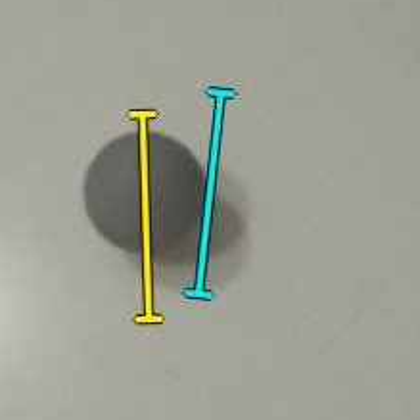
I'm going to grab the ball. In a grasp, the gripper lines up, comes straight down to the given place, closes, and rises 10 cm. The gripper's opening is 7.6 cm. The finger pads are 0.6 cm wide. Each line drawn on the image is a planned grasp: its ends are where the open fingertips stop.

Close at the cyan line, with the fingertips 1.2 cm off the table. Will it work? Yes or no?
No
